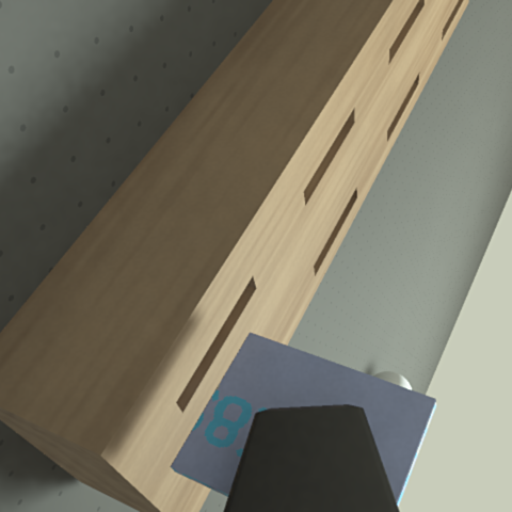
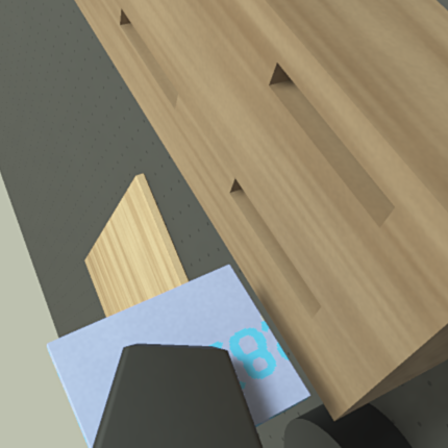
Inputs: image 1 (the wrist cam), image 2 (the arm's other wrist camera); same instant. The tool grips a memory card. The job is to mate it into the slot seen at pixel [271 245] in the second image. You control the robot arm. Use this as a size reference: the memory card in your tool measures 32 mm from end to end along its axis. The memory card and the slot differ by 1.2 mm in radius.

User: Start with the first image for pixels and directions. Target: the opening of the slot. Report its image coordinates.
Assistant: [219, 341]

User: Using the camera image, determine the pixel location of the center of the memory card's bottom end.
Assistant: [213, 397]

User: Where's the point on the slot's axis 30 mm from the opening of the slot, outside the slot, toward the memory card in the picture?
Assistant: [381, 404]

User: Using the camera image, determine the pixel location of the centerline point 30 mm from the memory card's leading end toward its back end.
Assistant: [394, 472]

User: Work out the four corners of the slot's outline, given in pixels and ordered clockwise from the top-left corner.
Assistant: [252, 275], [256, 288], [182, 413], [175, 402]

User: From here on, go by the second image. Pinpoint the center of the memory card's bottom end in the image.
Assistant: [267, 328]

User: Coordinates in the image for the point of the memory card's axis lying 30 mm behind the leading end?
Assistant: [90, 414]

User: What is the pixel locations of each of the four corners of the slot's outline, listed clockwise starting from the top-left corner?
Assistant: [235, 177], [321, 306], [312, 319], [229, 193]

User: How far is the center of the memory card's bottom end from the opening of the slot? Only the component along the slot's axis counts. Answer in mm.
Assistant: 6 mm

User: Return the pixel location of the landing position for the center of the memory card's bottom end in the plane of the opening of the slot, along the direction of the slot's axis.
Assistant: [298, 313]

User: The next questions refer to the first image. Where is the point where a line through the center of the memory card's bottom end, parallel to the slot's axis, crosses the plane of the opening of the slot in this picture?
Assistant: [179, 383]

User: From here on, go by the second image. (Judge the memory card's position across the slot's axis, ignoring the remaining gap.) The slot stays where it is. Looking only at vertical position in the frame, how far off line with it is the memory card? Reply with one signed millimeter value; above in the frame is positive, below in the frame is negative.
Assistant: -12 mm

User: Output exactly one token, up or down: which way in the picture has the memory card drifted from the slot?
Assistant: down

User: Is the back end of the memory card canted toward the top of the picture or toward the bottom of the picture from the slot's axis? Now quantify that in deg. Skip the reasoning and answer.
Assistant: Down, 2°

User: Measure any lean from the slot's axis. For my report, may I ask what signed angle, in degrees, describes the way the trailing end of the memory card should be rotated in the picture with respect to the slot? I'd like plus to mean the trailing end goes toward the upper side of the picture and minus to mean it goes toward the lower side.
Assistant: +2°

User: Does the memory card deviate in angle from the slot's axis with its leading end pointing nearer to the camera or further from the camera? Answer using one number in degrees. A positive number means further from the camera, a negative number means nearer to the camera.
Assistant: -4

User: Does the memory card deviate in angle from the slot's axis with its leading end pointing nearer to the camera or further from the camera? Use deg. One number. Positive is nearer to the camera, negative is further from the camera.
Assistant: 4
